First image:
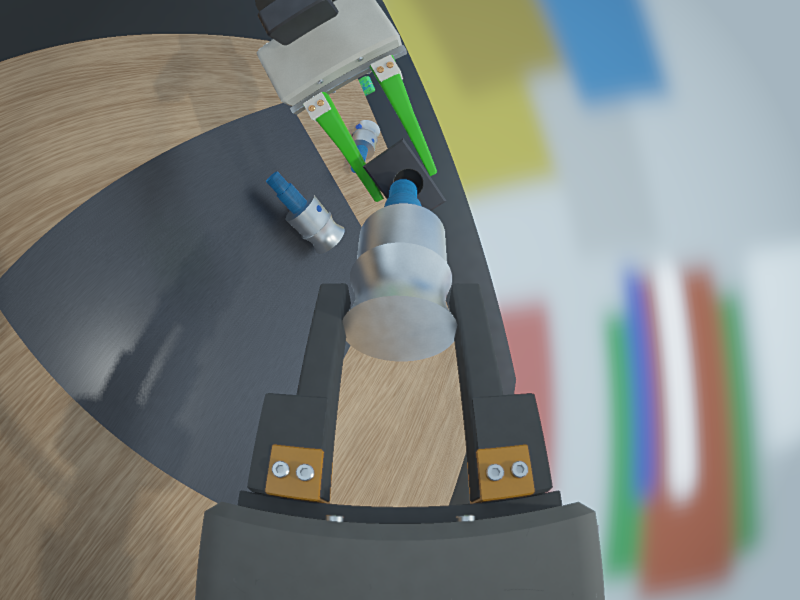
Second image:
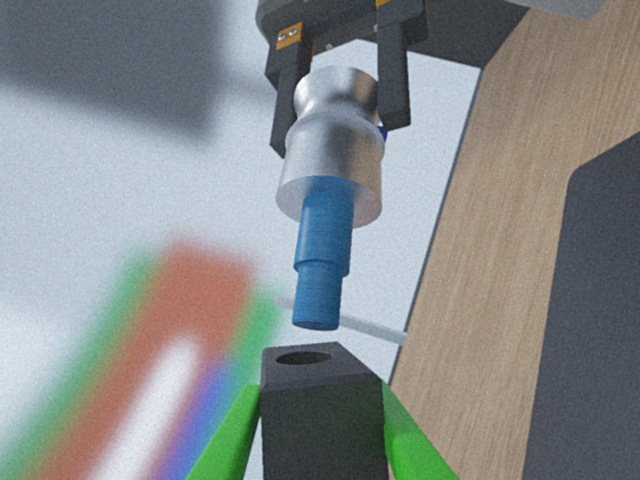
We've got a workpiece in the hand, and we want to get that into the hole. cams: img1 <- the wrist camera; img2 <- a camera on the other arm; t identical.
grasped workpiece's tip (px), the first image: (403, 190)
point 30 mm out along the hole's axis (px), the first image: (408, 189)
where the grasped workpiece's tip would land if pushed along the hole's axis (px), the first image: (403, 188)
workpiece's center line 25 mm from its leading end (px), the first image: (402, 209)
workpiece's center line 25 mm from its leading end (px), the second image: (321, 266)
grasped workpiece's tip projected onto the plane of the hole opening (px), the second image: (316, 355)
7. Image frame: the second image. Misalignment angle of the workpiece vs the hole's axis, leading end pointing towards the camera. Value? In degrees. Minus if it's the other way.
19
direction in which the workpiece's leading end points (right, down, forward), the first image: [0.02, -0.77, 0.64]
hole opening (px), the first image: (408, 183)
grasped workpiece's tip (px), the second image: (314, 326)
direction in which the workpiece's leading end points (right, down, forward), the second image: [-0.11, 0.89, -0.44]
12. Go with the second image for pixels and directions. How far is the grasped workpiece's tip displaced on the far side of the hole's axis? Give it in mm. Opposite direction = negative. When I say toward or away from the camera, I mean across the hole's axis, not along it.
1.5
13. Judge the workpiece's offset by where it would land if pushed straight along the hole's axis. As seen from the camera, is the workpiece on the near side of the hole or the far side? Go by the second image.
far
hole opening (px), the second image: (303, 357)
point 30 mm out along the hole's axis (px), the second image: (299, 277)
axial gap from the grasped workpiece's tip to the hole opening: 10.8 mm
